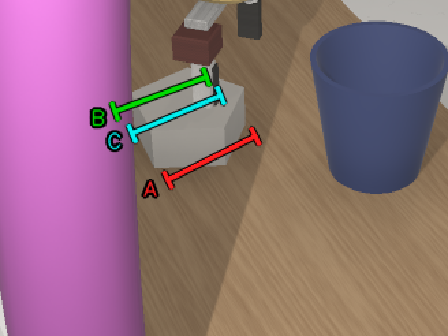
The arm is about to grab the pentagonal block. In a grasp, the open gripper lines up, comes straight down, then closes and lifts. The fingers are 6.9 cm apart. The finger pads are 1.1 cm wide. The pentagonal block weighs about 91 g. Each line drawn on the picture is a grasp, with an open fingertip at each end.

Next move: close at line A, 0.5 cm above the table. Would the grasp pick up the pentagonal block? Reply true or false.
false
